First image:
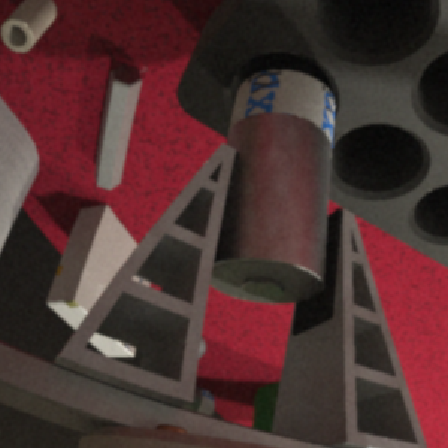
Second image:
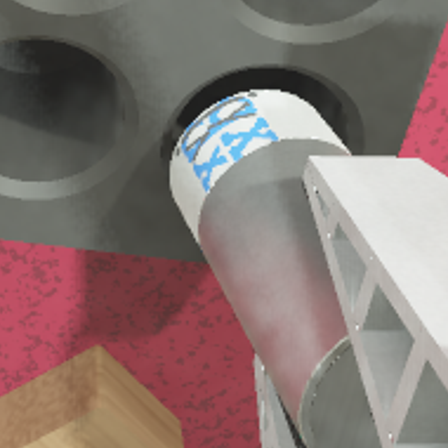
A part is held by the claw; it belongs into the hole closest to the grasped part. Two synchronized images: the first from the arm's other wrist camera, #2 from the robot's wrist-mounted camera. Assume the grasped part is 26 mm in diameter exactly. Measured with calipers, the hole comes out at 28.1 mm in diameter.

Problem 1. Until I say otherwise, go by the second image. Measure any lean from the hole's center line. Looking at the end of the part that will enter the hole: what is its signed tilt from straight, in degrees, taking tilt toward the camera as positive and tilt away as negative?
-1.9°
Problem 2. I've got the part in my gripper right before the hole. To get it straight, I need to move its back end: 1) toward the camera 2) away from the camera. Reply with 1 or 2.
2
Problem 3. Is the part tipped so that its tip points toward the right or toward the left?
Its tip points toward the left.
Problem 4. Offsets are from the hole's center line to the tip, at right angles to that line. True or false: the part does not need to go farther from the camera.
False
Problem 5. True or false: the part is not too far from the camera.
True
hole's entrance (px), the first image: (280, 100)
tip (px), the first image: (285, 103)
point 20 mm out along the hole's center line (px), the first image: (271, 149)
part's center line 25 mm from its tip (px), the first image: (274, 184)
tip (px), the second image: (249, 161)
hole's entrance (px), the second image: (261, 147)
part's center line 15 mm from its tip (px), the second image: (287, 219)
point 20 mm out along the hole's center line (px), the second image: (286, 235)
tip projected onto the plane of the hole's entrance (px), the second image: (244, 145)
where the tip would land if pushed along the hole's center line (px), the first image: (287, 94)
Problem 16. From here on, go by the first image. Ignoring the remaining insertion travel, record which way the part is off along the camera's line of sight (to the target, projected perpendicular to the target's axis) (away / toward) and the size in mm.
Toward, 2.4 mm
